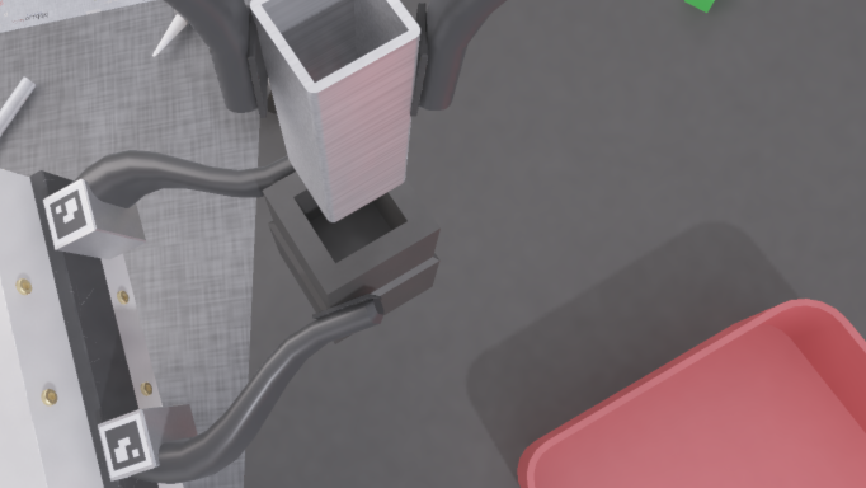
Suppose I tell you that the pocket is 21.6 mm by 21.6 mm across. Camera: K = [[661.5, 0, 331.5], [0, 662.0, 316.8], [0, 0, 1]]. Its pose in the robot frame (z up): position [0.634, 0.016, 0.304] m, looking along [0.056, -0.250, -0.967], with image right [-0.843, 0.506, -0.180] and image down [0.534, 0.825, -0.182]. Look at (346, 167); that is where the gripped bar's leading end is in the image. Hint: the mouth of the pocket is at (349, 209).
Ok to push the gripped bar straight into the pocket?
Yes. It's lined up and straight, so push it straight in.
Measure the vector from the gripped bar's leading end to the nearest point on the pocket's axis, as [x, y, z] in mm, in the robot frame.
[-0.1, 0.0, 0.0]
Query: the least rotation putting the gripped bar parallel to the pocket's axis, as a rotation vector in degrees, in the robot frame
[0, 0, 0]
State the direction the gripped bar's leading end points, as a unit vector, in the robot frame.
[0.14, 0.00, -0.99]
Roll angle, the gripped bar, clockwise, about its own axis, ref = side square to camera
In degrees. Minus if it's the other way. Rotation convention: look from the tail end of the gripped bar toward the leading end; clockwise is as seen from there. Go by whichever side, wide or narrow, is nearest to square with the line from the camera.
-27
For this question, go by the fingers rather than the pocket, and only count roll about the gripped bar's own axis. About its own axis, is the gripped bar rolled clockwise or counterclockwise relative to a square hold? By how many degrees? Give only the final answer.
counterclockwise, 31 degrees
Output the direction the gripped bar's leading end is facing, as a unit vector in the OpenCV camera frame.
[0.06, 0.26, 0.96]
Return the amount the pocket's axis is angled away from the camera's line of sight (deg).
24 degrees
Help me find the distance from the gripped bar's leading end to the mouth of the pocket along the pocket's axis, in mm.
22 mm
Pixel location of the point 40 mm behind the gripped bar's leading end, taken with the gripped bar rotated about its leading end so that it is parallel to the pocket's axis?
(337, 54)
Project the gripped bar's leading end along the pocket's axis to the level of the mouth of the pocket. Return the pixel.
(349, 209)
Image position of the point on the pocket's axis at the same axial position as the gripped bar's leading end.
(346, 167)
